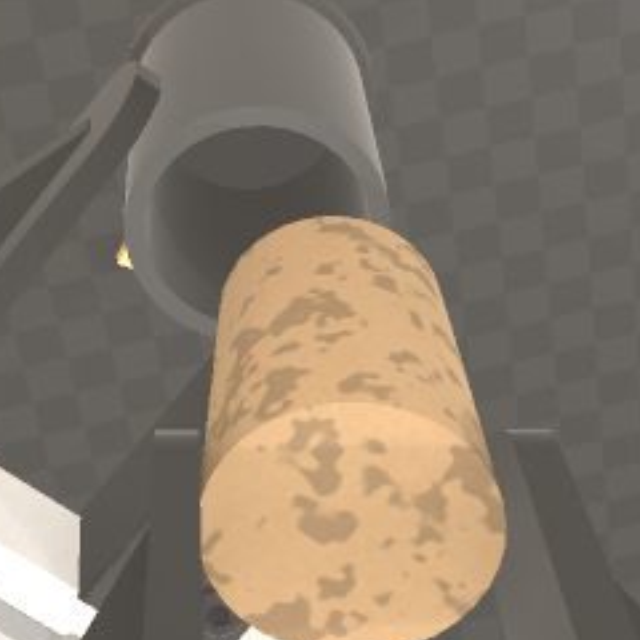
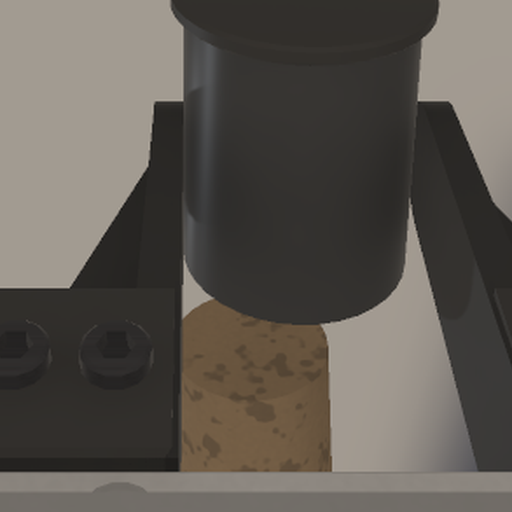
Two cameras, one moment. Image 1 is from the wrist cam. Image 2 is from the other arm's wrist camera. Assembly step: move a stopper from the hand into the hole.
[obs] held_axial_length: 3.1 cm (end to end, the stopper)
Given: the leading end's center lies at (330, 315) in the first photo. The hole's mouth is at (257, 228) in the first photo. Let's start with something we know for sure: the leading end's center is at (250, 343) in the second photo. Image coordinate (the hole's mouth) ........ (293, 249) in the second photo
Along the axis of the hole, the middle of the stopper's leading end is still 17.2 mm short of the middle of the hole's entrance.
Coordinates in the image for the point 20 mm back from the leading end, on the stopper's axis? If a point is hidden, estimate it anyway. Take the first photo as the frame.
(342, 444)
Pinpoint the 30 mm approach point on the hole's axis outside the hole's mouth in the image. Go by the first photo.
(269, 396)
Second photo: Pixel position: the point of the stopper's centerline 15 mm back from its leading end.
(250, 437)
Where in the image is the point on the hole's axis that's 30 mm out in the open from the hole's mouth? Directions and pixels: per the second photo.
(285, 445)
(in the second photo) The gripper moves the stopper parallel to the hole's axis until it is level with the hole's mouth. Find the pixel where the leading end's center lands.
(252, 229)
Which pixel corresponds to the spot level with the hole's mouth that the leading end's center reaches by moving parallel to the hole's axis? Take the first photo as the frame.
(318, 226)
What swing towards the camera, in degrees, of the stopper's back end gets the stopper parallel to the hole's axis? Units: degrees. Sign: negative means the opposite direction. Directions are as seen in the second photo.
-1
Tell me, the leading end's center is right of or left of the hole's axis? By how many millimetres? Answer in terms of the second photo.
4.9 mm left
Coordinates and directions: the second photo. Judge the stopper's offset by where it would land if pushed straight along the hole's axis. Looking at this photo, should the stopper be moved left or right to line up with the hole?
It should be moved right.
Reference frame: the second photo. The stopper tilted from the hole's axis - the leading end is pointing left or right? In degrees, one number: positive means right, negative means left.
-1
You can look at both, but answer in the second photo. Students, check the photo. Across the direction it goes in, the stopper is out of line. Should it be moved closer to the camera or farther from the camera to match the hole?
Closer
